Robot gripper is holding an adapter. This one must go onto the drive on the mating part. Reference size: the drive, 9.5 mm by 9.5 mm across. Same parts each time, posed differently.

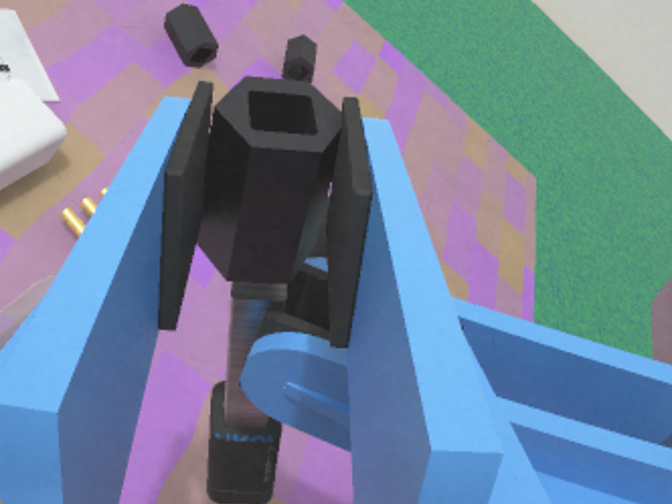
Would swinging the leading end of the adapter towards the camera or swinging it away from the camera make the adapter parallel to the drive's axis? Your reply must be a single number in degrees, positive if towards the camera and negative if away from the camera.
-3
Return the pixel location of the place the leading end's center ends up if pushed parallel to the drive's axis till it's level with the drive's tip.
(251, 280)

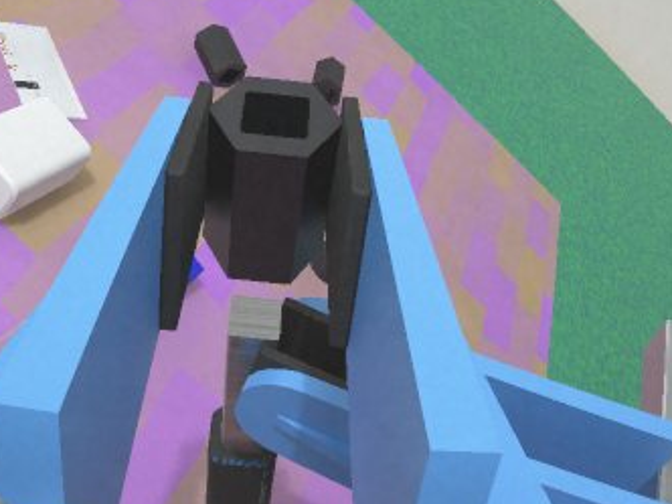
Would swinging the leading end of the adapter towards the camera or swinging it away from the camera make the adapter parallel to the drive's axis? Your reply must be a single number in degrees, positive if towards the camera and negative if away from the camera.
0
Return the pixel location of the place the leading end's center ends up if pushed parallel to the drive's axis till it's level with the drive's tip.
(255, 317)

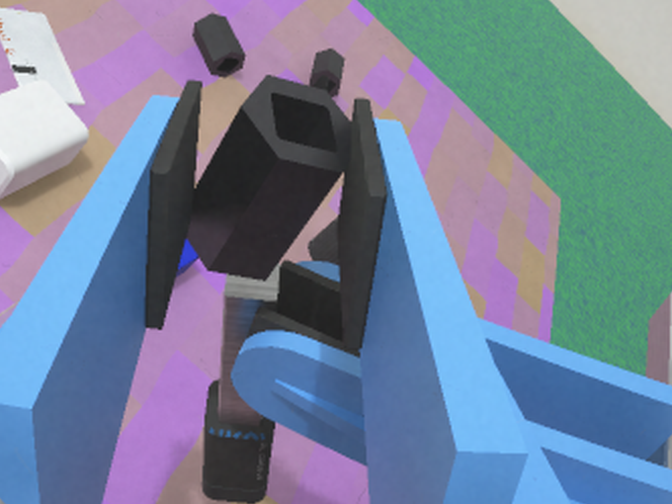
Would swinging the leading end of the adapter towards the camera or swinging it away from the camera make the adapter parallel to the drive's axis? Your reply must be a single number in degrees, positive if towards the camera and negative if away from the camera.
2
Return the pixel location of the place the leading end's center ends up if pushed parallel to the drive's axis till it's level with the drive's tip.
(228, 287)

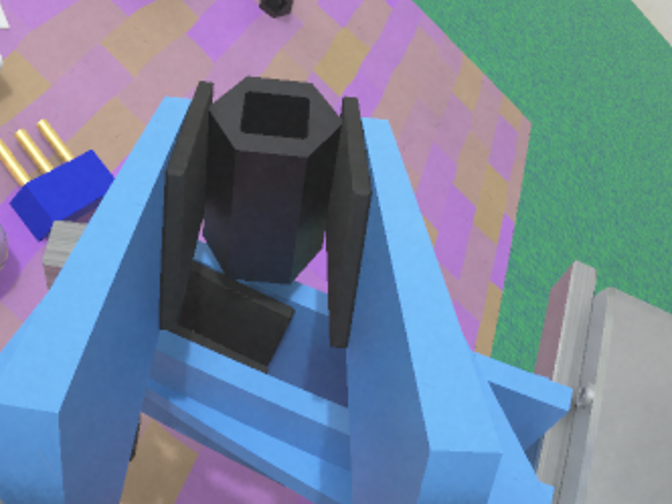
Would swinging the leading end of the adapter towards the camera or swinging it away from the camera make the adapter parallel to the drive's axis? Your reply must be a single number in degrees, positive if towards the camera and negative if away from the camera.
-6
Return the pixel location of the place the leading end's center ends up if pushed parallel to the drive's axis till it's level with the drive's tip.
(262, 247)

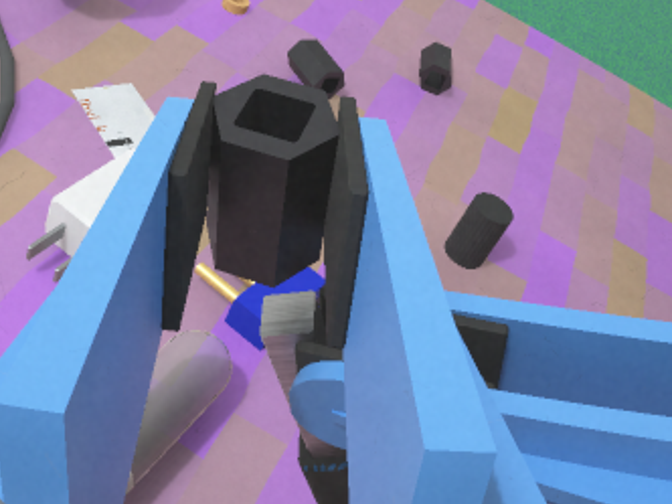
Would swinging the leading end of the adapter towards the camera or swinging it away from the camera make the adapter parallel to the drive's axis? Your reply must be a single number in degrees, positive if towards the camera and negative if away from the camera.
6
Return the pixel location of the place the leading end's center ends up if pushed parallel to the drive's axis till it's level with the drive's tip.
(281, 297)

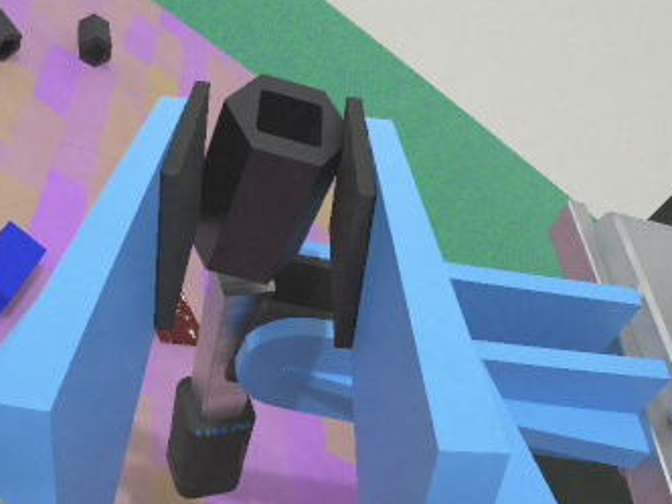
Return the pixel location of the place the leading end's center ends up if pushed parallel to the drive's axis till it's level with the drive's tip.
(233, 275)

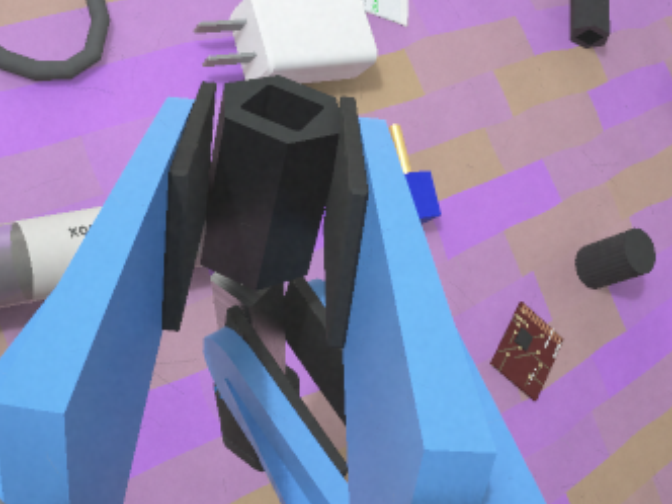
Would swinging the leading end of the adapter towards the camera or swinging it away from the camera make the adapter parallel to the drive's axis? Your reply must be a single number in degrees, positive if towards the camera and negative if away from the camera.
-16
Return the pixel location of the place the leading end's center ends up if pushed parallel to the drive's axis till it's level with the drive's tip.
(254, 280)

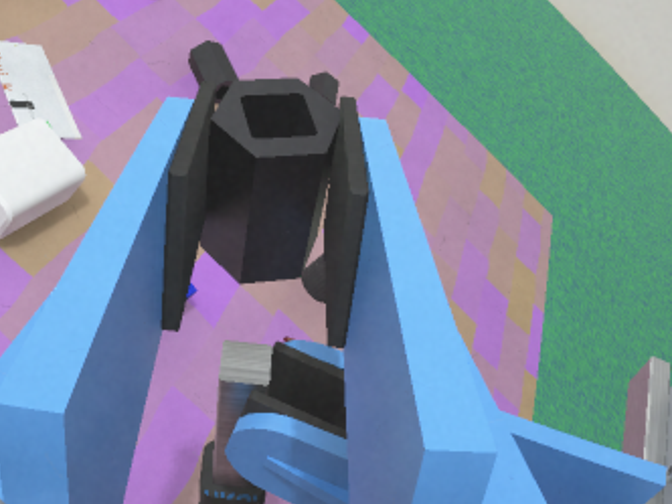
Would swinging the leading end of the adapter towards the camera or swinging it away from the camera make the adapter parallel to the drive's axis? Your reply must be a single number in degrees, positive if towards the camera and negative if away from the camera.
0
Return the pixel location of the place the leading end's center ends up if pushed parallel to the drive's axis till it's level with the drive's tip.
(247, 345)
